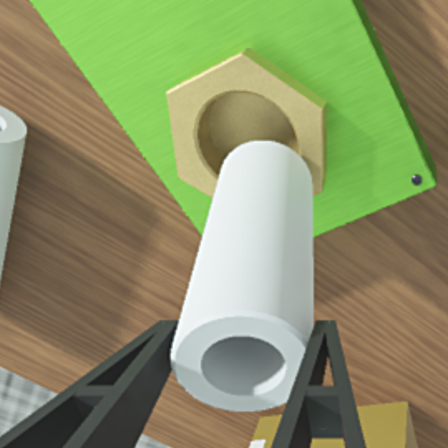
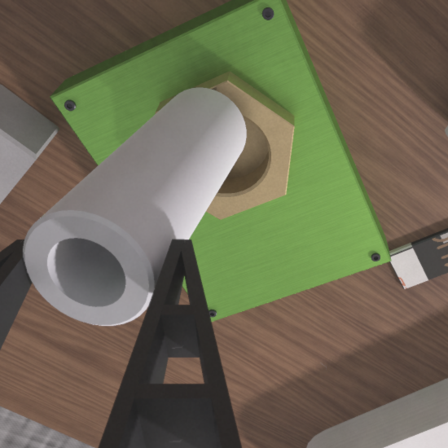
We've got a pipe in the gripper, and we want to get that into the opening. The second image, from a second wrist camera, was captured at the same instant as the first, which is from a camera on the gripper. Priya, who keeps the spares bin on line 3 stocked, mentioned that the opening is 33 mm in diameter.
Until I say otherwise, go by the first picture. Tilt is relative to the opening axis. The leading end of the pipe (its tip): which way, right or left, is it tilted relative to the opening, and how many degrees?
Left, 9°

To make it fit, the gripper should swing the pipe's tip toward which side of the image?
Right

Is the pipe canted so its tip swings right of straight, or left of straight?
Left

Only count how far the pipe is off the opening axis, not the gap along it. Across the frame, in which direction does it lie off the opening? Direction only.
right

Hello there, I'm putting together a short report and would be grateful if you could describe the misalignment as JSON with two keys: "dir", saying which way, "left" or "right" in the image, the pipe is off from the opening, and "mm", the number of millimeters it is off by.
{"dir": "right", "mm": 5.5}

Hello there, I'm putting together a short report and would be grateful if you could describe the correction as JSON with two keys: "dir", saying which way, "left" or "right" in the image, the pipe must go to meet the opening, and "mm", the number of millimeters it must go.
{"dir": "left", "mm": 5.5}

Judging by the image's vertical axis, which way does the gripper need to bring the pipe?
Up

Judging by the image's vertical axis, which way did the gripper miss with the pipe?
Down

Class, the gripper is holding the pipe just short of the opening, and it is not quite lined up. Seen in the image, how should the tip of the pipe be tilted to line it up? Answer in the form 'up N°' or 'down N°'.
down 4°

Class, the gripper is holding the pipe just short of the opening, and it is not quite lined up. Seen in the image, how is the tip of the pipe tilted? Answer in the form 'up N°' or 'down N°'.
up 4°

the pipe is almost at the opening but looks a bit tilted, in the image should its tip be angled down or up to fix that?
its tip should be angled down.
